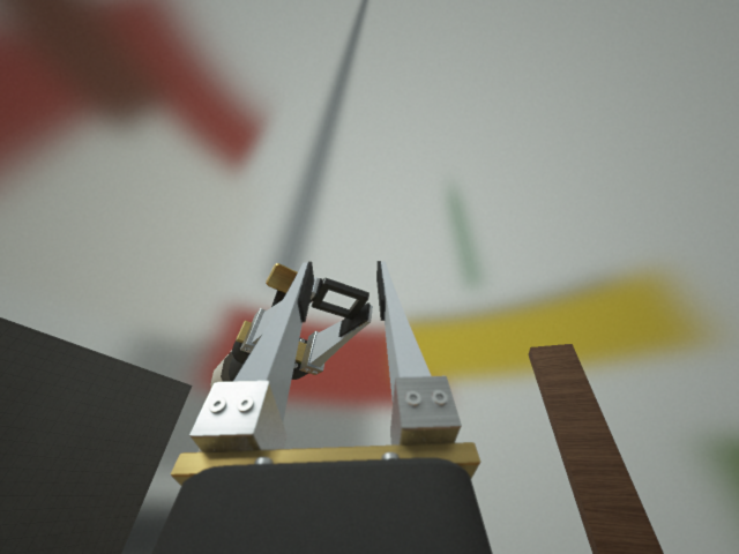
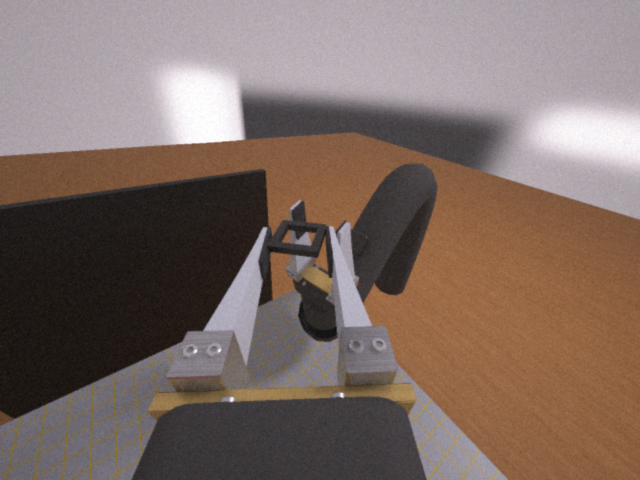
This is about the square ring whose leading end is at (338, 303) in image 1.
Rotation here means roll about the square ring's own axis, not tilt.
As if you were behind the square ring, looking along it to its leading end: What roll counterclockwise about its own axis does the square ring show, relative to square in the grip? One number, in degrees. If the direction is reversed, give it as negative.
-13

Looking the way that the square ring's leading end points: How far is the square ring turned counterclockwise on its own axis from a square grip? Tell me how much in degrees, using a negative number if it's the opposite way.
-13

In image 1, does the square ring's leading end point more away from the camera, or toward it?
Toward

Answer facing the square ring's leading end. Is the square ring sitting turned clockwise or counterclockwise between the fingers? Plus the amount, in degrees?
Counterclockwise, 13 deg
